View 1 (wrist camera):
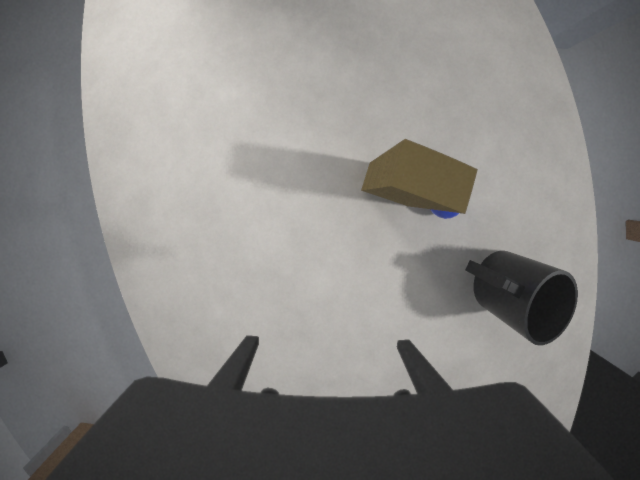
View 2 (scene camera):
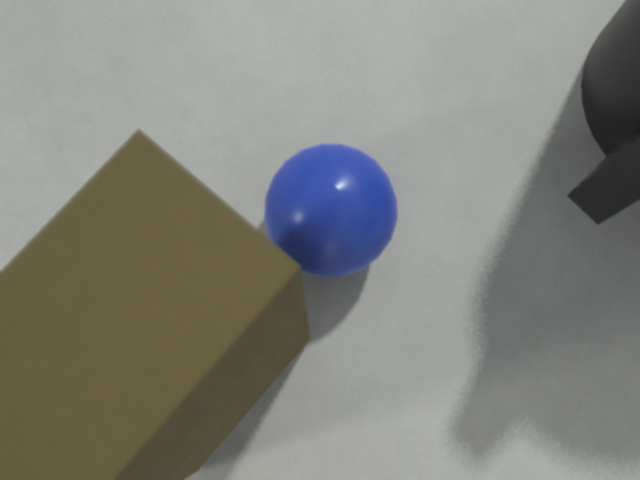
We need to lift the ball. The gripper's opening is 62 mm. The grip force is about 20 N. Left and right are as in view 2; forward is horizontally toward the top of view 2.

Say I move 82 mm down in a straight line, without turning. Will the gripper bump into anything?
No.
